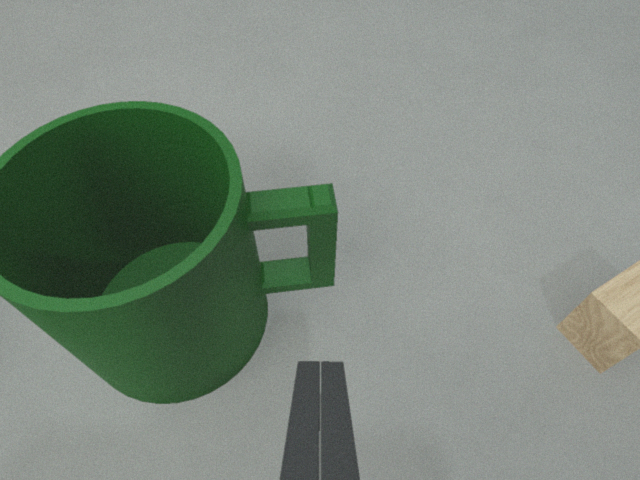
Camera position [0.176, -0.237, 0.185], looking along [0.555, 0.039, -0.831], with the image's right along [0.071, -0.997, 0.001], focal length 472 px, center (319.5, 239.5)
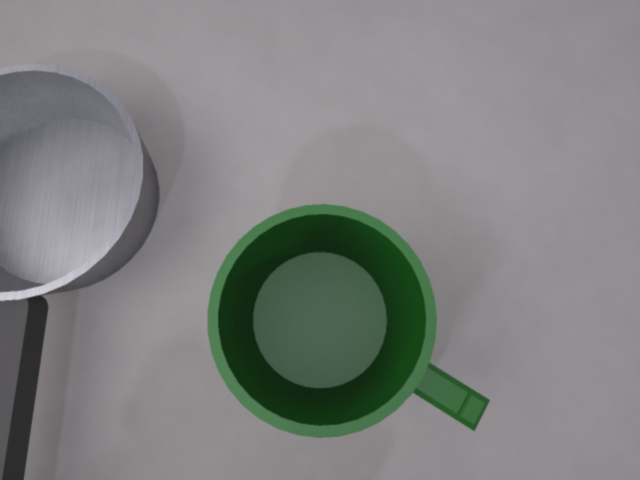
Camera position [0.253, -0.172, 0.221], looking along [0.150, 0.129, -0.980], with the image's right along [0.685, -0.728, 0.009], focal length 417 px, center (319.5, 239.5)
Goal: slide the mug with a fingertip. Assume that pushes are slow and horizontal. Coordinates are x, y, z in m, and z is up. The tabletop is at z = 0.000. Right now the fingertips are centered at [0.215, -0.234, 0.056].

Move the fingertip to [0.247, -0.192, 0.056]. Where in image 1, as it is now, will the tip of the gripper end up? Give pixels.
[194, 269]

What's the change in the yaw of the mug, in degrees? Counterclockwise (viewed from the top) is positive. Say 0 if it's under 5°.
0
